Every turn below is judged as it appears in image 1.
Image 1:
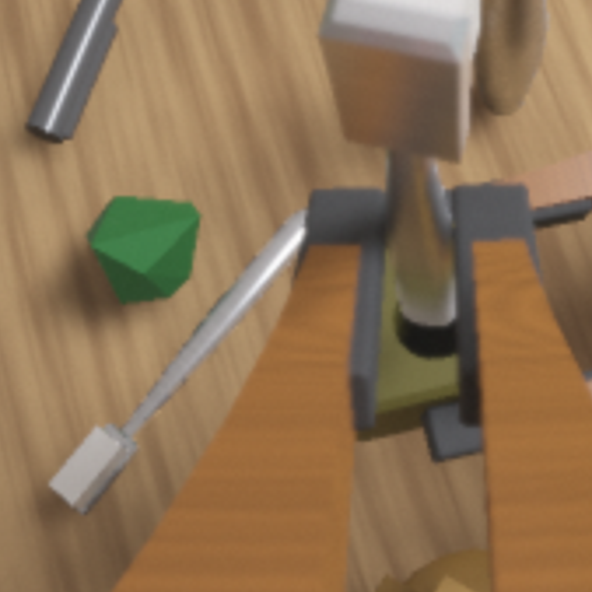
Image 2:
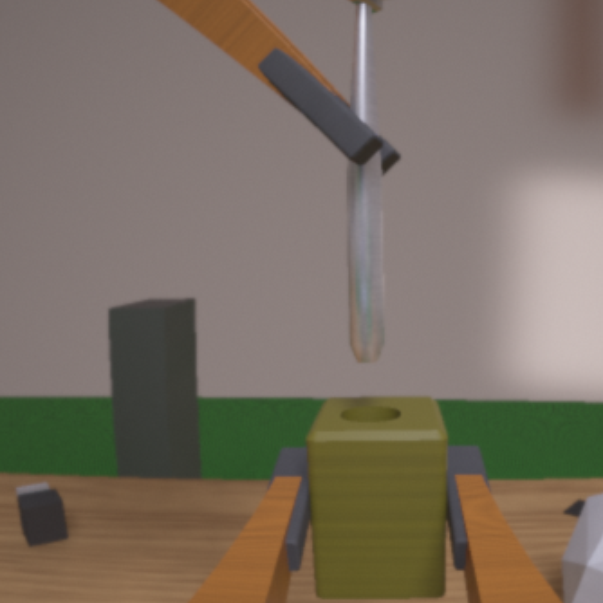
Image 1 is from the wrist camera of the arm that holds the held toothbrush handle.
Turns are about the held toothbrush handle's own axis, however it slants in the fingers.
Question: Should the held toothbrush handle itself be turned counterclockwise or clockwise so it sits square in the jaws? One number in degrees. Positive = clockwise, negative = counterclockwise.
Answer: -14
